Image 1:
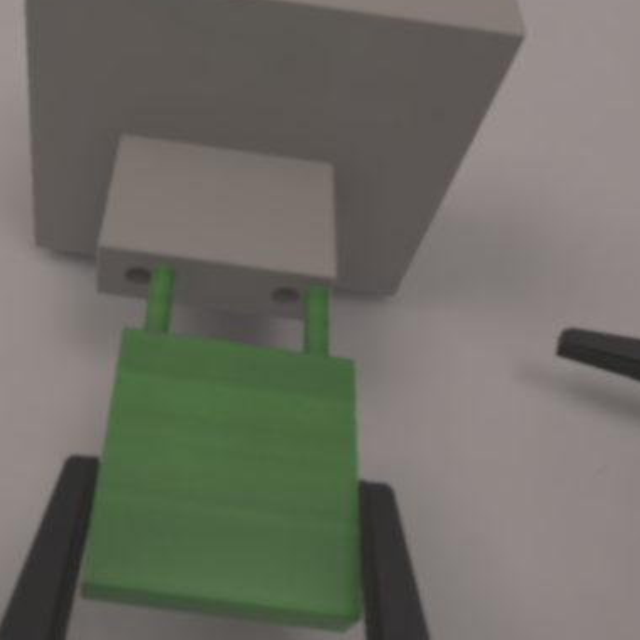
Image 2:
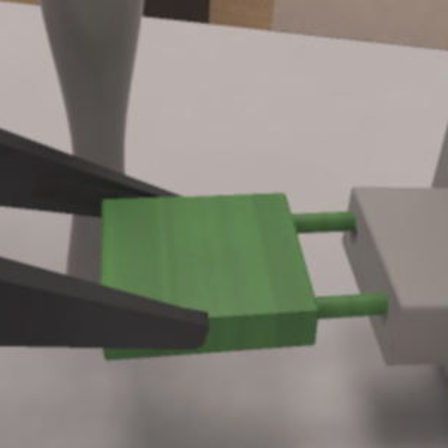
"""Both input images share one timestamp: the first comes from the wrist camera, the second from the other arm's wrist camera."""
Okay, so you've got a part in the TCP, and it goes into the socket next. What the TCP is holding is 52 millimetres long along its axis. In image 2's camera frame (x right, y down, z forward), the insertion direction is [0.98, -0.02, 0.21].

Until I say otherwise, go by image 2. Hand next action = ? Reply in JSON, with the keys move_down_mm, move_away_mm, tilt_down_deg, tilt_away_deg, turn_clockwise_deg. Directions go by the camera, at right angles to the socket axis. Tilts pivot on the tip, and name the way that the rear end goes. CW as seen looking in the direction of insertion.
{"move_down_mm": 2.2, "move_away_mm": 7.0, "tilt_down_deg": -3, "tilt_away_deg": -2, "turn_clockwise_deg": -1}

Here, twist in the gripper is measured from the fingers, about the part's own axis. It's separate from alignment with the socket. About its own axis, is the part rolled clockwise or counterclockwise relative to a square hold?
Clockwise
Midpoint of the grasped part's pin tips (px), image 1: [240, 279]
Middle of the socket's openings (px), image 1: [212, 286]
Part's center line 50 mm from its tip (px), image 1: [218, 595]
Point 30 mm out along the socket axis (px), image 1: [198, 446]
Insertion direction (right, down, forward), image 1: [0.08, -0.72, 0.69]
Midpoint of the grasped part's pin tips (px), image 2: [369, 259]
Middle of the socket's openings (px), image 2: [367, 270]
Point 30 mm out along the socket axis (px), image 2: [224, 271]
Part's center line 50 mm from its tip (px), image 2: [112, 273]
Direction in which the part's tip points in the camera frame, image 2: [0.98, -0.07, 0.17]
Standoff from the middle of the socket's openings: 1.8 mm
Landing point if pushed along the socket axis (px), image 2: [377, 259]
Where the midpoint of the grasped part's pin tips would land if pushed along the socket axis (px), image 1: [241, 270]

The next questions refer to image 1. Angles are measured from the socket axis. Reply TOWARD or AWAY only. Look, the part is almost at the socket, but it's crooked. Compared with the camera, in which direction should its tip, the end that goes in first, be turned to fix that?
AWAY
